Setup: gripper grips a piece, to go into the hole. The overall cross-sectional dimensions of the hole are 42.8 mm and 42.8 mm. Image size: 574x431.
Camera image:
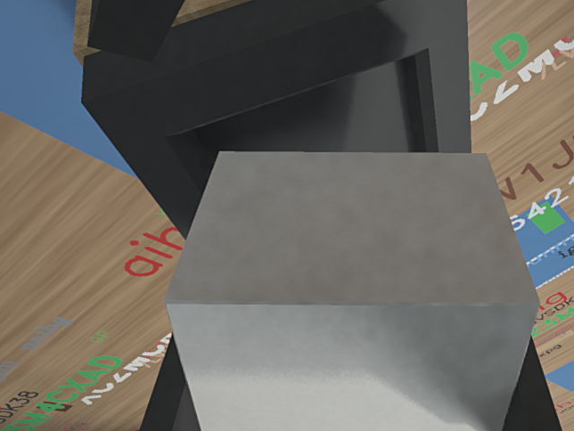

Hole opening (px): [327, 181]
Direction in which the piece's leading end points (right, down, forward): [0.01, -0.61, 0.79]
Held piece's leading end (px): [352, 252]
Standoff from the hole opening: 20.2 mm
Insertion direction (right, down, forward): [-0.26, -0.74, 0.62]
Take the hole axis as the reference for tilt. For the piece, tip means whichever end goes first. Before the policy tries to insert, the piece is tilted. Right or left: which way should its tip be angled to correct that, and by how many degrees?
Left, 12 degrees
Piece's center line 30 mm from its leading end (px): [351, 400]
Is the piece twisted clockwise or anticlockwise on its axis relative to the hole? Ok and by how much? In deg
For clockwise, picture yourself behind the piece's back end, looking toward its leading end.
Clockwise, 13 deg
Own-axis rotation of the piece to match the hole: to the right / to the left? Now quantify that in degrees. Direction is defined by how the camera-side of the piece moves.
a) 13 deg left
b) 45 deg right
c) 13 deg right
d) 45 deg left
a
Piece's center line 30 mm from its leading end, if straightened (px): [407, 416]
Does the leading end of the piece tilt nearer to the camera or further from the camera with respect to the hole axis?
Further
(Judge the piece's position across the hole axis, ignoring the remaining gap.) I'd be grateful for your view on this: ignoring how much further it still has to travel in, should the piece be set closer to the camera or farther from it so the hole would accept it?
farther
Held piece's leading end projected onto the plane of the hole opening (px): [325, 172]
